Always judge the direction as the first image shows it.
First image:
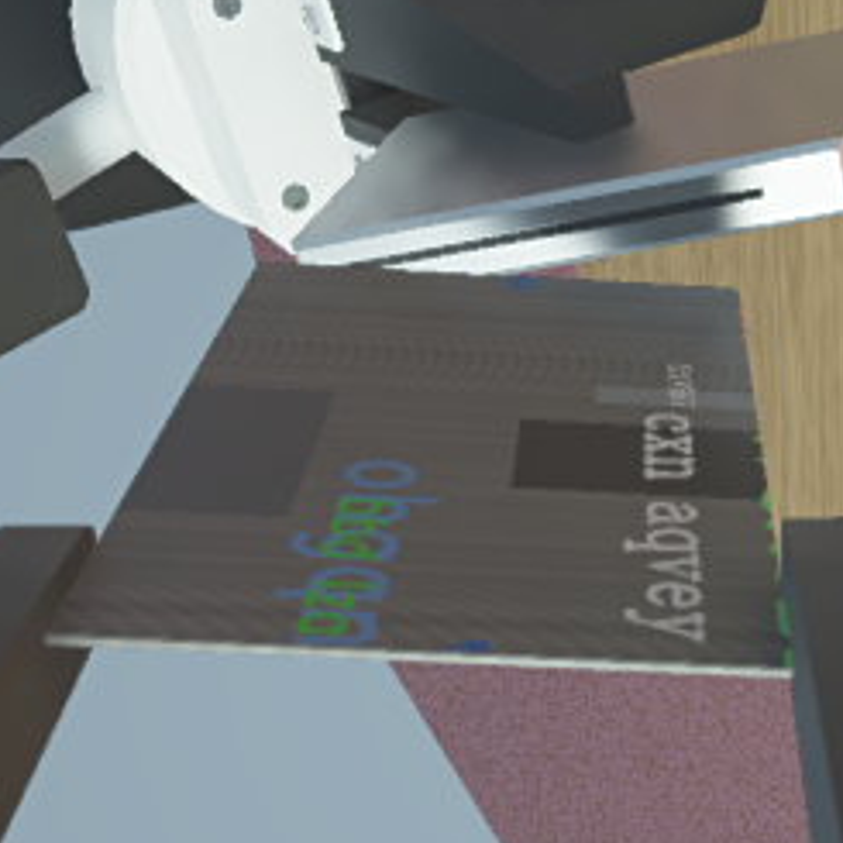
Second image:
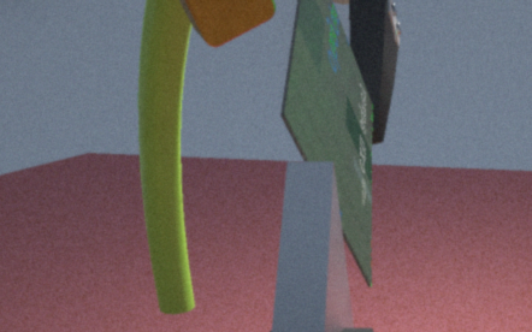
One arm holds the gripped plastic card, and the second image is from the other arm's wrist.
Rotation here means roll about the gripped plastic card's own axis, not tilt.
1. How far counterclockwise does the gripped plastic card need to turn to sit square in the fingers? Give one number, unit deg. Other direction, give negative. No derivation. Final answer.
4
